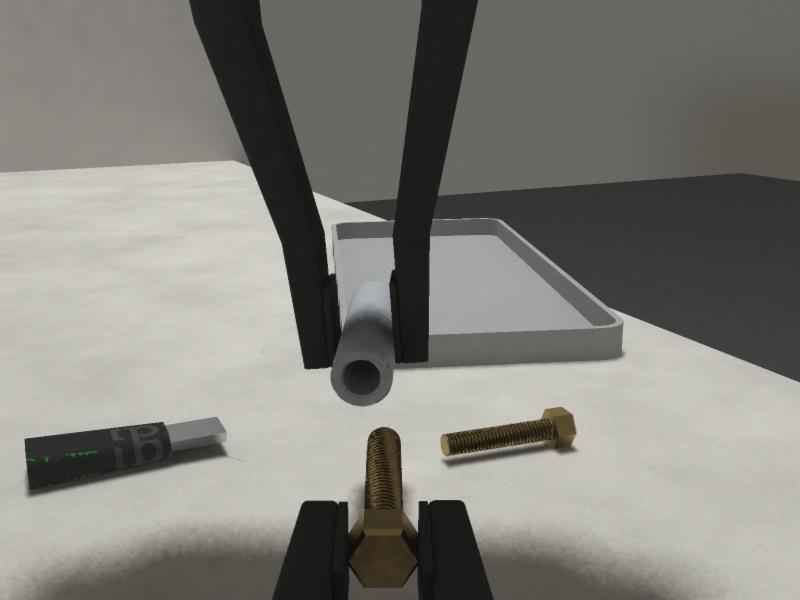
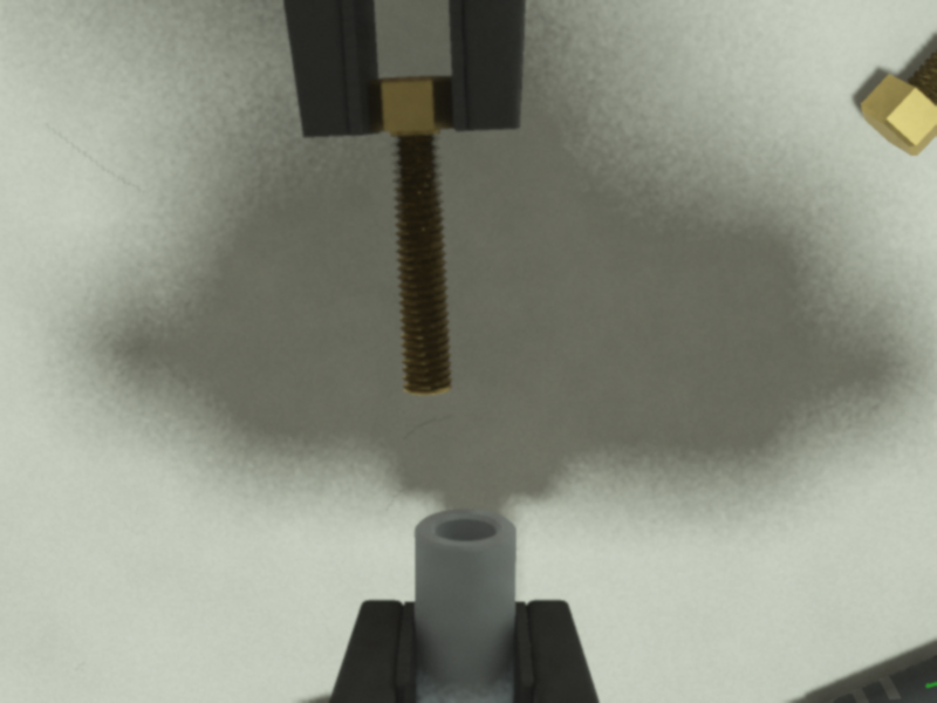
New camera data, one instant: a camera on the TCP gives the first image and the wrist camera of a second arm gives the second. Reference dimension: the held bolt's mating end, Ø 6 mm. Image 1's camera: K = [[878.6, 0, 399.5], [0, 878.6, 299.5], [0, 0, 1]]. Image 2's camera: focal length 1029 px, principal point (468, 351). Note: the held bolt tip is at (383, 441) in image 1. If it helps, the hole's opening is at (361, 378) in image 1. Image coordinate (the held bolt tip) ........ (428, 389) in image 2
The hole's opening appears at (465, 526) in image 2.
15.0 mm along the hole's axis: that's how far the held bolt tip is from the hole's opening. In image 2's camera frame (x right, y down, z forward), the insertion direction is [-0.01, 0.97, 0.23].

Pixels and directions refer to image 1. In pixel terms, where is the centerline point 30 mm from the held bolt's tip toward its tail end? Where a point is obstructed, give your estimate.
(383, 537)

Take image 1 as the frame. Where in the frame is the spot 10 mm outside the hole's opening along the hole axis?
(357, 400)

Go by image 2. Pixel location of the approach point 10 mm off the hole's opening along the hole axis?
(465, 445)

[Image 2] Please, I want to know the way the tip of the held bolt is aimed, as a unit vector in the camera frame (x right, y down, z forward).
[0.04, 0.97, 0.22]

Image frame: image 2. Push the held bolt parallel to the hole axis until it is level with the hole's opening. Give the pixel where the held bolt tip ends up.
(428, 507)

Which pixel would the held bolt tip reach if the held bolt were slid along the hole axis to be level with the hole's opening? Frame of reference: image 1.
(387, 405)

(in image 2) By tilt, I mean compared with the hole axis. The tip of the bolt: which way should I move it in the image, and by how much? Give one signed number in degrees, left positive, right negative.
3°

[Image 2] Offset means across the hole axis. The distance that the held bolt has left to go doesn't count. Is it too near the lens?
No

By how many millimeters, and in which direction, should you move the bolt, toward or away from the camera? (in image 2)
6.1 mm toward the camera

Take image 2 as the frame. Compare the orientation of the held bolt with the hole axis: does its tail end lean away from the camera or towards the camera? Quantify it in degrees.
0°

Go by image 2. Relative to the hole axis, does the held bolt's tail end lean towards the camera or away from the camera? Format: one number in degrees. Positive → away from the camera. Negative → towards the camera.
0

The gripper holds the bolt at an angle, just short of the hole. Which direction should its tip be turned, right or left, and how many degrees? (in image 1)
Right, 3 degrees
